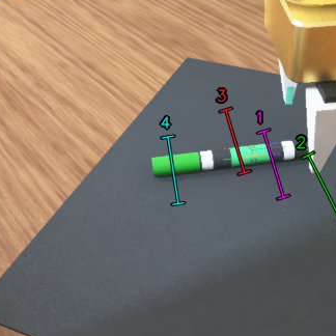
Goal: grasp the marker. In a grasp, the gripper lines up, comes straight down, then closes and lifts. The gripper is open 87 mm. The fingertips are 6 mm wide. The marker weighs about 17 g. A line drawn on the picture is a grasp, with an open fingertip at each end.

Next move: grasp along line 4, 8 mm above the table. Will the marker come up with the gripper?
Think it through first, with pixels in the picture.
Open fingertips: [167, 136] and [178, 203]
Way in: clear.
The fingers overlap it by 8 mm from their tips.
Width at the pads: 15 mm
Once gripped, the pads press on it about 5° from head-on.
Weight: about 17 g
Center of mass: [232, 157], 53 mm horizontally from the middle of where it's gripped
The pads can hold that.
Answer: Yes
